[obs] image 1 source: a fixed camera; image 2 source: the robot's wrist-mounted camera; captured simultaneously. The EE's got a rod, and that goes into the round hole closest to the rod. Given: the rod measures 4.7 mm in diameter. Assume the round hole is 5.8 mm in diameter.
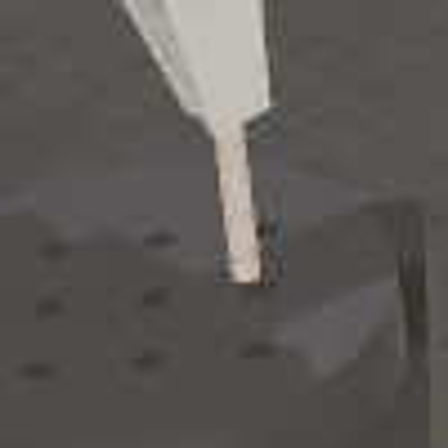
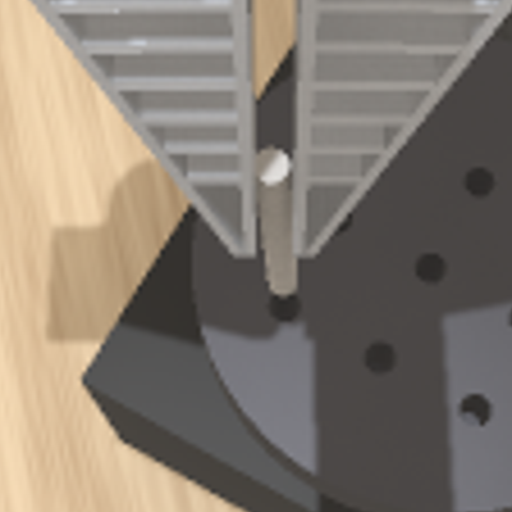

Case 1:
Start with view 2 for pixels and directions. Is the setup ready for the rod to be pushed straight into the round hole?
Yes. It's lined up and straight, so slide it straight in.
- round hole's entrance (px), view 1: x=257, y=351
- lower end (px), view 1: x=246, y=274
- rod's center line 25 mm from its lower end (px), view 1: x=231, y=149
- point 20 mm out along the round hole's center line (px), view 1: x=240, y=253
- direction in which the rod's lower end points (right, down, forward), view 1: [0.14, 0.87, 0.48]
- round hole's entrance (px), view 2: x=284, y=306
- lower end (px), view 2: x=283, y=282
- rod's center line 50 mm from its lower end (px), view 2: x=272, y=184
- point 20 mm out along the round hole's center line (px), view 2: x=284, y=273
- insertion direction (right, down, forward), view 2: [0.01, 0.26, 0.97]
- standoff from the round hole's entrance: 15.7 mm
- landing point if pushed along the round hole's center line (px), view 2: x=283, y=307
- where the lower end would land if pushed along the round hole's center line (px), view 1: x=259, y=351
